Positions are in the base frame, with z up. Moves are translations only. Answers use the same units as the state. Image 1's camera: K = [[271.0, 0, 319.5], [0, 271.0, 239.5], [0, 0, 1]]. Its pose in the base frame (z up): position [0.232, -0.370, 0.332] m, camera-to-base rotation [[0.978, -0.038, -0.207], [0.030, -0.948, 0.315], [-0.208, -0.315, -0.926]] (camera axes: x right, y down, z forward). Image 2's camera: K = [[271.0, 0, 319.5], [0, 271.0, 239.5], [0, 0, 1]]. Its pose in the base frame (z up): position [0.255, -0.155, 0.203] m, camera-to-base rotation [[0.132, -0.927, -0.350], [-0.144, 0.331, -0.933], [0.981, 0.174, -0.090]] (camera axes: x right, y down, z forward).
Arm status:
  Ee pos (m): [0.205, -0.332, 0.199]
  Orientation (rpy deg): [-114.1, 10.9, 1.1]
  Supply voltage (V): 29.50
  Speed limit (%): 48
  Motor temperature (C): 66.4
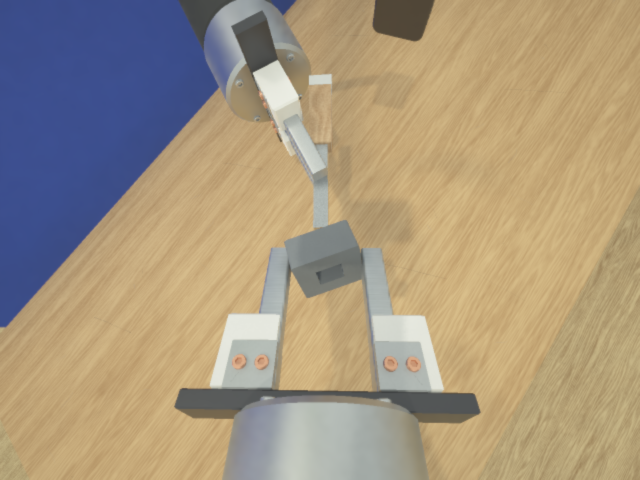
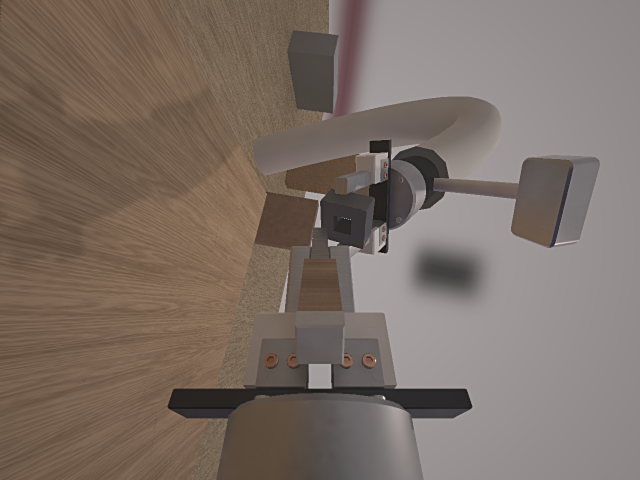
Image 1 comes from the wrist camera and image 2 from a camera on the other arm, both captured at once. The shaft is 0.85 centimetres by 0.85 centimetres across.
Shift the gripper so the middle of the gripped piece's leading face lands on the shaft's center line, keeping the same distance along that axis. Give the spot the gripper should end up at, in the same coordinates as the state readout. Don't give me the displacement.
[0.202, -0.330, 0.185]
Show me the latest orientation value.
[-114.1, 10.9, 1.1]
